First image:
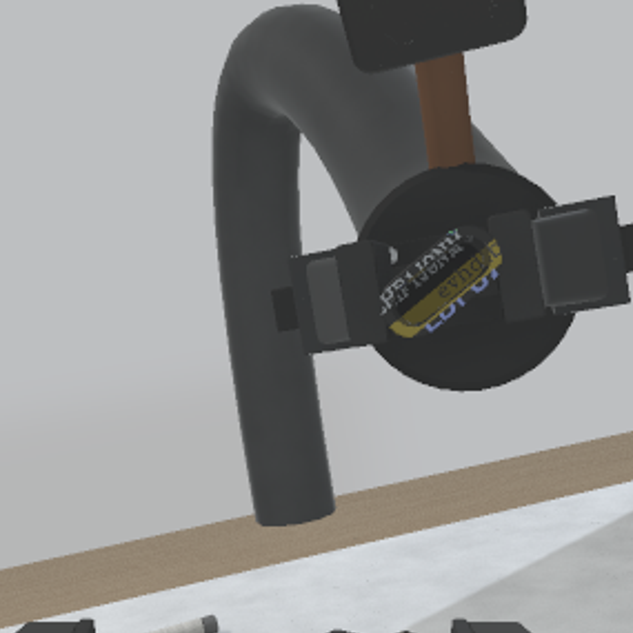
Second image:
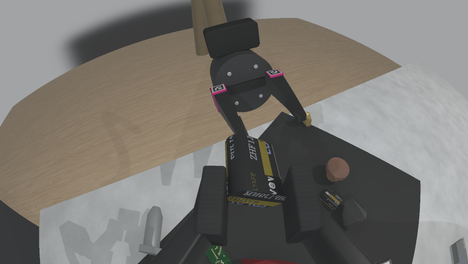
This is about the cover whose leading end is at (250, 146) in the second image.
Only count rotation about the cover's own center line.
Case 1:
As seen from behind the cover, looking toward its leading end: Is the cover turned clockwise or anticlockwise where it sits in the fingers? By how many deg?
31 degrees clockwise

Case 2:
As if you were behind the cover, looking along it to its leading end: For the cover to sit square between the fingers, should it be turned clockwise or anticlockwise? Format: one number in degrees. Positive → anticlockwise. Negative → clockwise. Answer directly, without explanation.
31

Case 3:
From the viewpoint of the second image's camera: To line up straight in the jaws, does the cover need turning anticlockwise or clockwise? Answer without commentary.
Anticlockwise
